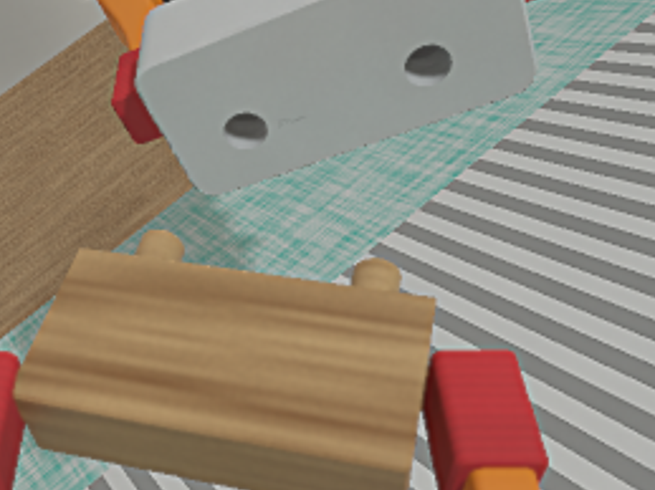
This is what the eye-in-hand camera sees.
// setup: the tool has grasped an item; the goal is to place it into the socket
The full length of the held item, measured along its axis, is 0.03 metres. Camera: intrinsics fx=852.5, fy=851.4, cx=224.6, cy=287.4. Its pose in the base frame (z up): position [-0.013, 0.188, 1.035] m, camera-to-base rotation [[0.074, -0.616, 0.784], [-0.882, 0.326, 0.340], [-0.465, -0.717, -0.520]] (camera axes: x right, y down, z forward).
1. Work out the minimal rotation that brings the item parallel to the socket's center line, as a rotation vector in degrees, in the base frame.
[-2, -1, 16]

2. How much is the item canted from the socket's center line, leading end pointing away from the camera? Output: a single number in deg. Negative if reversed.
-4

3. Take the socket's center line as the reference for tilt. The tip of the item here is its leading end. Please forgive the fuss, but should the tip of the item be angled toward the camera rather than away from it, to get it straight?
No

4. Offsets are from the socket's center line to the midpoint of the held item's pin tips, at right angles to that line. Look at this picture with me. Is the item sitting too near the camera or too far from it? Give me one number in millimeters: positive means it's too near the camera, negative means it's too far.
-4 mm

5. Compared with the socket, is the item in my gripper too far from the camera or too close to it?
It's too far from the camera.

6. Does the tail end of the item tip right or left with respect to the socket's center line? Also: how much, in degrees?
16 degrees left

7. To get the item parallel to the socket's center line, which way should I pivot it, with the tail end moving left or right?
Right

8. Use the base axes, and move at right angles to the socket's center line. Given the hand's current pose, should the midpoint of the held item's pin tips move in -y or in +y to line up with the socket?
-y

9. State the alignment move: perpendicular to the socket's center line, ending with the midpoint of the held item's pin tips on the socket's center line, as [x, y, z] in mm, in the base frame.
[0.1, -11.5, -0.4]

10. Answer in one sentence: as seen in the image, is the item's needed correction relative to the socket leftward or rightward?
Its needed correction is rightward.

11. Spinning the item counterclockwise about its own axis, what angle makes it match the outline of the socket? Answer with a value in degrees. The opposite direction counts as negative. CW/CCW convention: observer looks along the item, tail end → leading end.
+19

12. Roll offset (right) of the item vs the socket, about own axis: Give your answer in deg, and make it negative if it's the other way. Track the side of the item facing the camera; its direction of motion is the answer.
+19

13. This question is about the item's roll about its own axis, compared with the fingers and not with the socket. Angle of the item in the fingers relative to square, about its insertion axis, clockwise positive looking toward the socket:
-6°
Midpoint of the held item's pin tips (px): (267,256)
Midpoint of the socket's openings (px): (333,99)
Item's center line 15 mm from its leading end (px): (238,349)
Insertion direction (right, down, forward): [0.01, -0.71, 0.70]
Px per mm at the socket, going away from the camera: 5.8
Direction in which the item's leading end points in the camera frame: [0.26, -0.76, 0.59]
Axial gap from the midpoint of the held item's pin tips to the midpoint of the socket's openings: 28 mm
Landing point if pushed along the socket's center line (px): (262,128)
